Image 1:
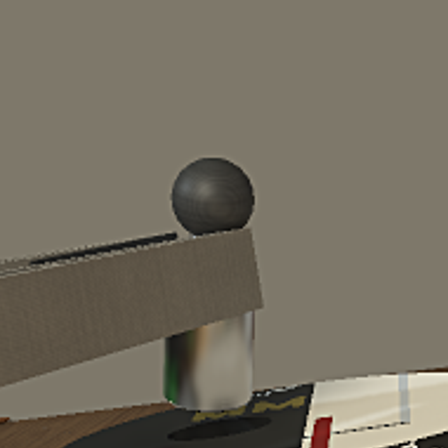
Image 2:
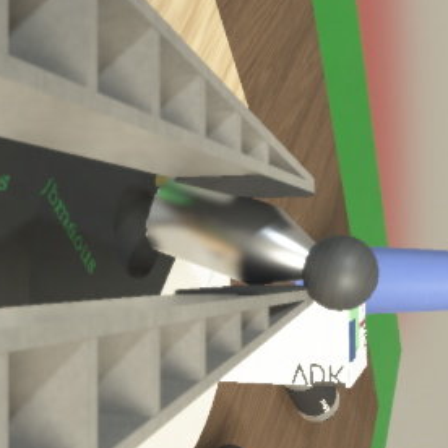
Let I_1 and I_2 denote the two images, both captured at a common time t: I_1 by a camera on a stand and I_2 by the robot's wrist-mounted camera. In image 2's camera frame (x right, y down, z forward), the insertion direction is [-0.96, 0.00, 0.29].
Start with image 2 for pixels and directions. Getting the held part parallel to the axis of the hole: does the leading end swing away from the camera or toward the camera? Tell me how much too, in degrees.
Toward, 3°
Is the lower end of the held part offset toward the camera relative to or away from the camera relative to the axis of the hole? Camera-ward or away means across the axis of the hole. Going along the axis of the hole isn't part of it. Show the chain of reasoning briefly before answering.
Image 2: leading end at (167, 211), hole at (138, 231)
Image 1: leading end at (207, 395), hole at (219, 428)
Let g be the gap along the axis, d the offset away from image 2's camera, and s the offset downward in image 2
s ≈ -4.0 mm
In image 2 it looks 6.0 mm out along the axis: 0.88 g + 0.47 d + 0.01 s = 6.0
In image 1 it looks -1.2 mm across the axis (right is positive): 0.75 d + 0.67 s = -1.2
Solving: g = 5.8 mm, d = 2.0 mm
Answer: Away
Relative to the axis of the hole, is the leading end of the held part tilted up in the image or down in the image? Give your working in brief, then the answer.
Leading end at (167, 211)
30 mm back along its center line: (299, 258)
If it were straight, that would be at (308, 208)
The difference has a component of 49.5 px down in the image
At about 5.16 px/mm, that's 49.5 / 5.16 = 9.6 mm
Its back end leans asin(9.6 / 30) = 19° that way, so its leading end points up in the image
Answer: Up
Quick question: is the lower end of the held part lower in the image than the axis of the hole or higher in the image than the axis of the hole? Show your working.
Leading end at (167, 211), hole at (138, 231)
Gap along the axis ≈ 5.8 mm
Pushed straight in, it lands at (142, 212)
Its miss has a component of 19.3 px up in the image
Scale that way ≈ 4.85 px/mm
Offset = 19.3 / 4.85 = 4.0 mm
Answer: Higher
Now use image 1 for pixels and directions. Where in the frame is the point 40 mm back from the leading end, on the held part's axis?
(213, 191)
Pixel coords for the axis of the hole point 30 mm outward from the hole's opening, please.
(192, 268)
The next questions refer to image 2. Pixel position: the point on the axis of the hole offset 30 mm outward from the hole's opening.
(277, 229)
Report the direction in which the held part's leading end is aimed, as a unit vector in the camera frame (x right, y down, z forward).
[-0.90, -0.32, 0.30]
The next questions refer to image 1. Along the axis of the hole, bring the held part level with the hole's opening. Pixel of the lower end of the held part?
(212, 426)
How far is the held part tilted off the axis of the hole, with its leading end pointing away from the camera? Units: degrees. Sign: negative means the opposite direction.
16
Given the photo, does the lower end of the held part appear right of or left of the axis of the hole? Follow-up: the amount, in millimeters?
Left, 1.2 mm
